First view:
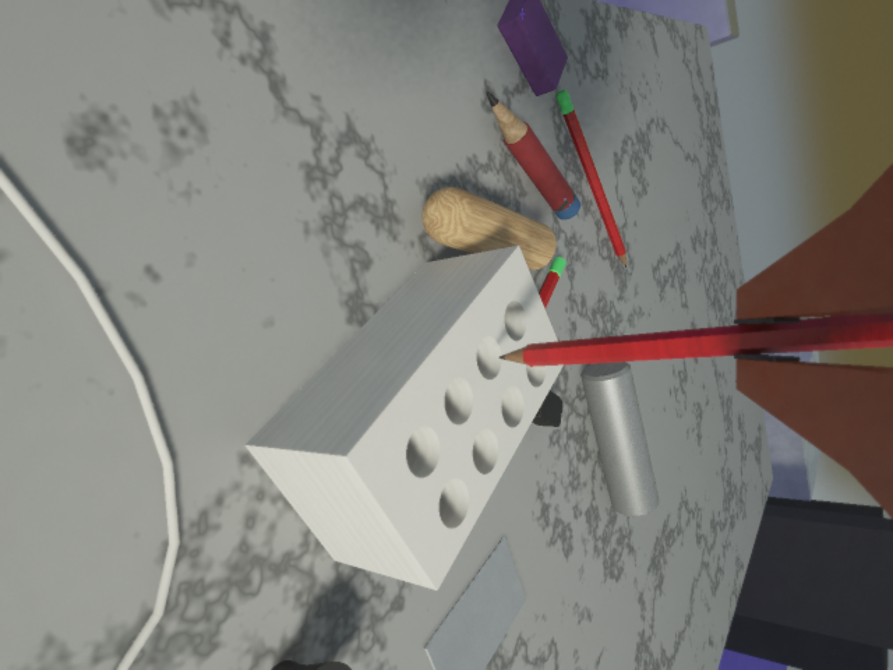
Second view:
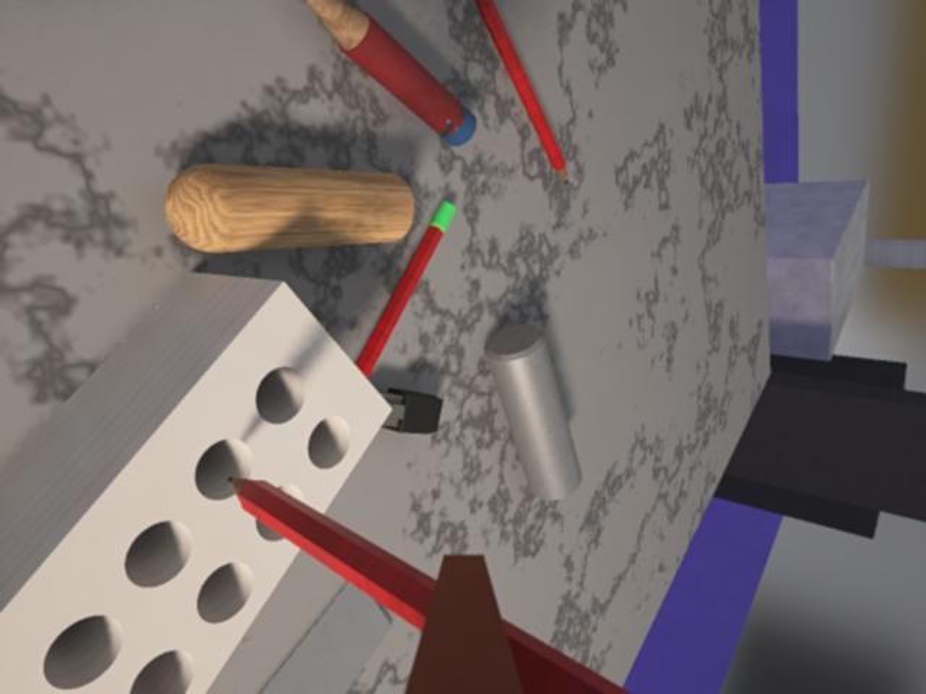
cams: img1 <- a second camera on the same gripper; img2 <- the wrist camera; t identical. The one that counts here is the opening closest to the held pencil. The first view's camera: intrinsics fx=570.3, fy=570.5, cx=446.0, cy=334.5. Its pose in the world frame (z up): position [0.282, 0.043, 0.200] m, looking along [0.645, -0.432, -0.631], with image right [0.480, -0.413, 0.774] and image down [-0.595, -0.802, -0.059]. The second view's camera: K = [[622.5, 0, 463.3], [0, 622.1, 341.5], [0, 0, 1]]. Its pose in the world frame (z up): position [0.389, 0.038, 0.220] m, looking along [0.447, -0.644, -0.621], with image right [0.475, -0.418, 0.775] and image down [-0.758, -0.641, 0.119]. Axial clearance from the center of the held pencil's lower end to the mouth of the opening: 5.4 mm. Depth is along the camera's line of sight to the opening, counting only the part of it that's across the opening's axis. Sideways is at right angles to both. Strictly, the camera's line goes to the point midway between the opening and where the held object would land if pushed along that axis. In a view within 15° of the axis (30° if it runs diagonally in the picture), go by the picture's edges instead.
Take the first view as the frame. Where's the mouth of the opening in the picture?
(489, 358)
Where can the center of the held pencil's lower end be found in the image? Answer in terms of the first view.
(499, 357)
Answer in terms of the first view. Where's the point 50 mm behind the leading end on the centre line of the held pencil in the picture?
(647, 346)
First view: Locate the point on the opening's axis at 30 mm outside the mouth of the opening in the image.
(572, 354)
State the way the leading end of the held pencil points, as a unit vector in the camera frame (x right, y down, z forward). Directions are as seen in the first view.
[-0.70, 0.08, 0.71]
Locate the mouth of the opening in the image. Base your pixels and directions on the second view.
(224, 469)
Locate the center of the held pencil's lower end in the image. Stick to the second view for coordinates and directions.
(228, 478)
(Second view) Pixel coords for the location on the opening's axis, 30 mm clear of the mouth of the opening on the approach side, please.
(305, 506)
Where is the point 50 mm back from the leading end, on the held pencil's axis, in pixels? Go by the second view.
(361, 562)
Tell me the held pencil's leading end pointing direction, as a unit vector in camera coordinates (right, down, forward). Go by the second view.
[-0.70, -0.12, 0.70]
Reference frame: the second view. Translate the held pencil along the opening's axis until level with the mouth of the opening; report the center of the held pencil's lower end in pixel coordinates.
(216, 472)
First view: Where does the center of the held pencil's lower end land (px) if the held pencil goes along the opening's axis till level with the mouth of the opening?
(485, 358)
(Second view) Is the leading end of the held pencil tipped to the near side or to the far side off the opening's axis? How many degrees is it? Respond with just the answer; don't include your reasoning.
far side, 6 degrees
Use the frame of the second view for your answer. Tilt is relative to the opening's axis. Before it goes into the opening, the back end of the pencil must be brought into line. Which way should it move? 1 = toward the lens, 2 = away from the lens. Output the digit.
2
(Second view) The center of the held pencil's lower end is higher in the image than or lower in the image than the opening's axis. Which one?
lower
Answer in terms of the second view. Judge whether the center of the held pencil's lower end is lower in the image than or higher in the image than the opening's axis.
lower
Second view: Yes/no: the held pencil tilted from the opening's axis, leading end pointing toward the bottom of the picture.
no
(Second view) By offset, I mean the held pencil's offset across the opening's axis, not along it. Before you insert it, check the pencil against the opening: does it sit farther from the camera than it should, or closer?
Closer
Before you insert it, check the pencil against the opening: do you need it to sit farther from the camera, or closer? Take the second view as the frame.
Farther
